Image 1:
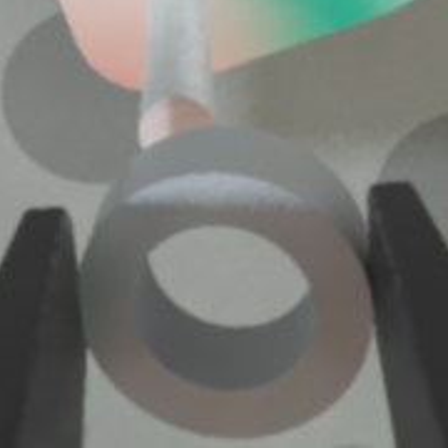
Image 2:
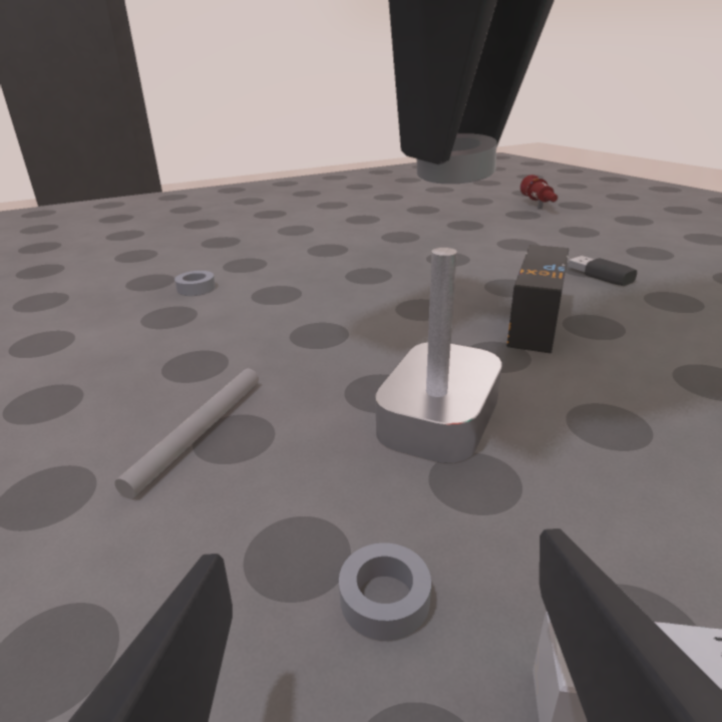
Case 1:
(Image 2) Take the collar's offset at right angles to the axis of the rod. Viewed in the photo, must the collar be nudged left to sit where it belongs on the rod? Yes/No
Yes
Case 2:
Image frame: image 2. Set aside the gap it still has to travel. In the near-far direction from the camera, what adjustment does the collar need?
Move it nearer the camera.
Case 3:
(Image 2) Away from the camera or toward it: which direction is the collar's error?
Away from the camera.
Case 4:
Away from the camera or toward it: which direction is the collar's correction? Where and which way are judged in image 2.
Toward the camera.
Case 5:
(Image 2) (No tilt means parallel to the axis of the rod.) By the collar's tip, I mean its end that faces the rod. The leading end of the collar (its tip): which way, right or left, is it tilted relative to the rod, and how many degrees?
Right, 3°
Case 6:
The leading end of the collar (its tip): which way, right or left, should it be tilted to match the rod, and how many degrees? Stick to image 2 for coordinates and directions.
Left, 3°
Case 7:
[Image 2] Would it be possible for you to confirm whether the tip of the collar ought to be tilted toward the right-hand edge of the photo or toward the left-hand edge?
It ought to be tilted toward the left-hand edge.
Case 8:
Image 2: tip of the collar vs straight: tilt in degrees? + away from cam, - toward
+7°
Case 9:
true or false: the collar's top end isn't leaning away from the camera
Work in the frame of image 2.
true
